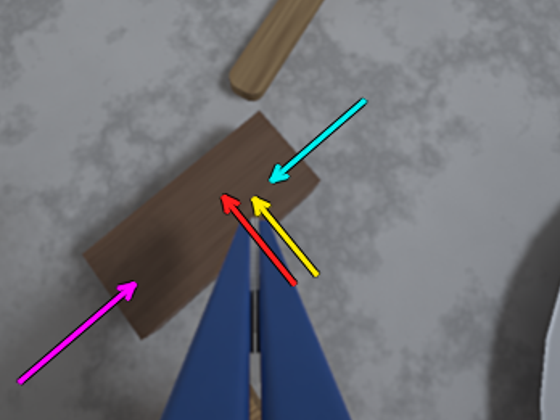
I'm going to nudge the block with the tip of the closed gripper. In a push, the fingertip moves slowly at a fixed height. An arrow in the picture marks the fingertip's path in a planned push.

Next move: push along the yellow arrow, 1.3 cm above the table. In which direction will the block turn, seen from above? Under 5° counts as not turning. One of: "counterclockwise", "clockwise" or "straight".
counterclockwise
